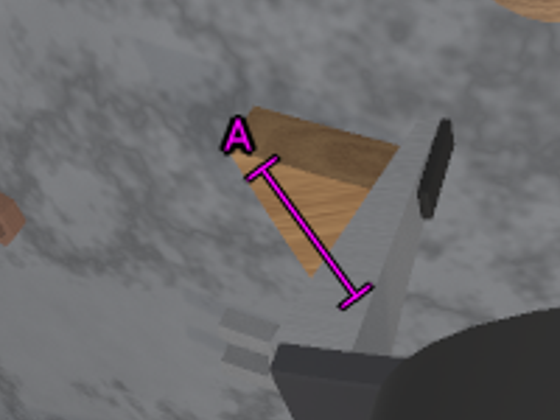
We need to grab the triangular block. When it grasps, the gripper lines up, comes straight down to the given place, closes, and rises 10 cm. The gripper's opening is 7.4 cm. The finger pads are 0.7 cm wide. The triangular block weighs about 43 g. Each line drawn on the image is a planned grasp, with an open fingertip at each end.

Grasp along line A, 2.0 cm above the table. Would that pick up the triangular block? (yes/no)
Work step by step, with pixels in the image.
Open fingertips: [262, 168] and [355, 296]
Way in: a finger hits the triangular block at [246, 179].
Answer: no
